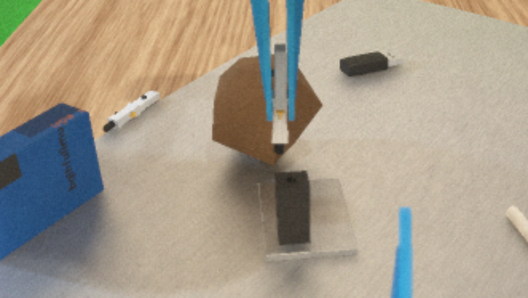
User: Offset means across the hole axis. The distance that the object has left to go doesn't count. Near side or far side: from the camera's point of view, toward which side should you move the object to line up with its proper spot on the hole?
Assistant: Near side
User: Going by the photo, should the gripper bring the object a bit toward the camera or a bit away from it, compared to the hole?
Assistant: A bit toward the camera, 4 mm.
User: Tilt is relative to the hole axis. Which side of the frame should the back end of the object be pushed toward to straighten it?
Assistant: Left
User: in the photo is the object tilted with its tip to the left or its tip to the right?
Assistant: left
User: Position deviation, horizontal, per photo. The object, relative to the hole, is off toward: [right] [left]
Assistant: Left
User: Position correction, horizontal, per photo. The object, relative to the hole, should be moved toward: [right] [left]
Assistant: Right
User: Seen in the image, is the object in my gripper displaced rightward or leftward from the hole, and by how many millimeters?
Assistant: Leftward, 5 mm
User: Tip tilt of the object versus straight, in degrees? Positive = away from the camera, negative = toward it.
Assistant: +2.4°
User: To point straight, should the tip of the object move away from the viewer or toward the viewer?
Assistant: toward
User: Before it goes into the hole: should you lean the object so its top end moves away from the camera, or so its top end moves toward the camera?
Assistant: away
